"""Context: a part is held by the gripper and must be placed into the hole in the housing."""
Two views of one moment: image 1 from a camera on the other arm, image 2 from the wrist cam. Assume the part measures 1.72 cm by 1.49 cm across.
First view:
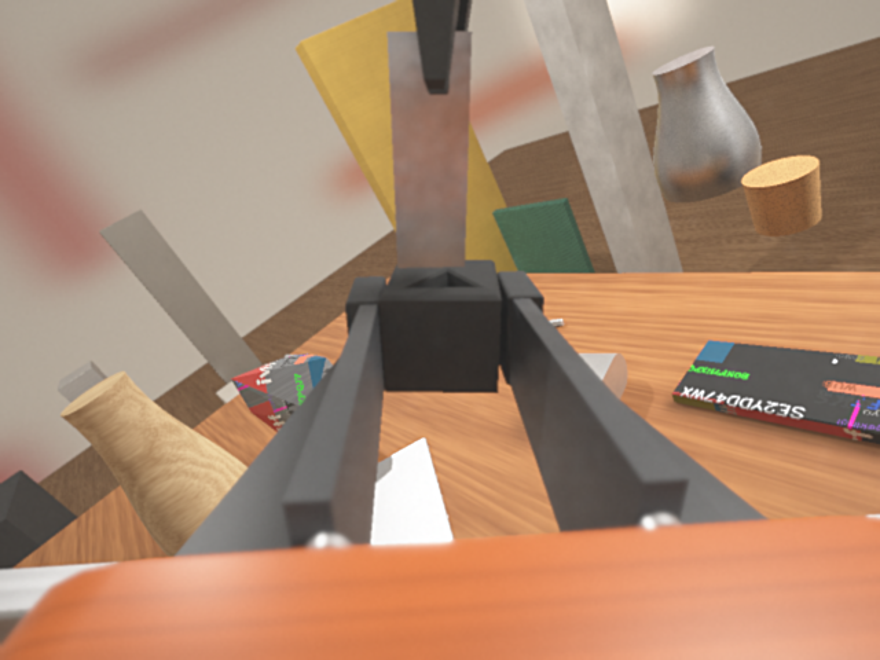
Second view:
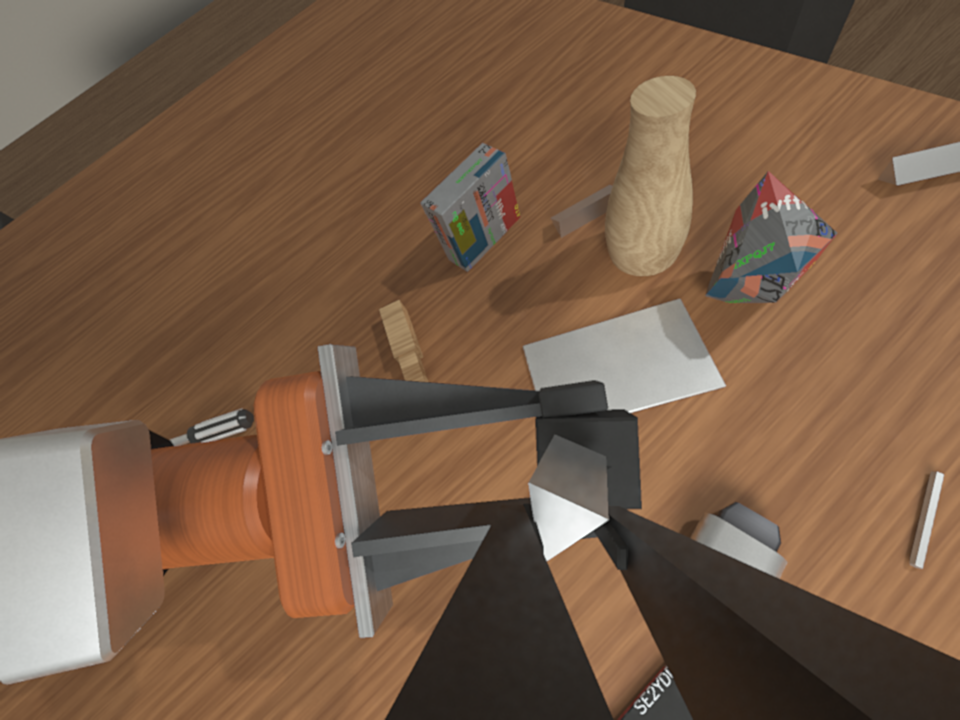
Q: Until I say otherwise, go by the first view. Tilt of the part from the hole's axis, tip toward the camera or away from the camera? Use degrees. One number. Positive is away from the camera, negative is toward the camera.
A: 7
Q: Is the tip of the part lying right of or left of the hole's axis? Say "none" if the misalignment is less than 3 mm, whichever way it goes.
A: left
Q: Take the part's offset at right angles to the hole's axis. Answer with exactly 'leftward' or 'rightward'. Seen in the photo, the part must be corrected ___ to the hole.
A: rightward
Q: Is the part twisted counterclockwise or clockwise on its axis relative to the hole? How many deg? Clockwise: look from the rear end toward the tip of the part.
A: 6° counterclockwise
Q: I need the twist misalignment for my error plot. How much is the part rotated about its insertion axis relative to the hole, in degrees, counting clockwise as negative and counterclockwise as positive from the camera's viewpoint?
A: 6°
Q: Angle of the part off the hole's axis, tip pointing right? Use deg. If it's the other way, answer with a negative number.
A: -1
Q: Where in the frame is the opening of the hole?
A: [445, 280]
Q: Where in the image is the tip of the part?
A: [430, 259]
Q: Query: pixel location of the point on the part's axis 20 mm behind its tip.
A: [430, 183]
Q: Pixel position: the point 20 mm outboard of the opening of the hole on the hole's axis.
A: [443, 204]
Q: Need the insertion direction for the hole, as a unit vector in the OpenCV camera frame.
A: [0.02, 0.92, 0.39]
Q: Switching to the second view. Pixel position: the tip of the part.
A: [574, 459]
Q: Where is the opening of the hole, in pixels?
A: [574, 466]
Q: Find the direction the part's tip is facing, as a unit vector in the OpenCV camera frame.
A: [0.26, -0.03, 0.96]
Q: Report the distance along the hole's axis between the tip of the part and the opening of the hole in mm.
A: 5.8 mm
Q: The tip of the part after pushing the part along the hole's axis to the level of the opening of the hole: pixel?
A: [573, 455]
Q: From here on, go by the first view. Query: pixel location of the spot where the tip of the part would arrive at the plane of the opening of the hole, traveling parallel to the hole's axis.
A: [431, 280]
